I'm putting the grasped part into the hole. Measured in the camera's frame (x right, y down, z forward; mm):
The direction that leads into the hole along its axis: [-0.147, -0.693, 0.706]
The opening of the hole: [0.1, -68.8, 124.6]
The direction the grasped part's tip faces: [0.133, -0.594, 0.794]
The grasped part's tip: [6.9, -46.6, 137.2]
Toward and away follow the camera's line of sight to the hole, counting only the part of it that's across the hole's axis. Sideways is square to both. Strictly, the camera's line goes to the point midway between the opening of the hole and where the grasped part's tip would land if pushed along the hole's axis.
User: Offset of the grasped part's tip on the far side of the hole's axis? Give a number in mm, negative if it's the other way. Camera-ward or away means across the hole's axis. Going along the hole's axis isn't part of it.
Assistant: 24.8
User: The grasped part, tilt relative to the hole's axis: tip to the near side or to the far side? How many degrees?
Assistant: Far side, 14°
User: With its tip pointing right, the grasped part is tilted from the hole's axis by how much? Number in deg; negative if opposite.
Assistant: 11
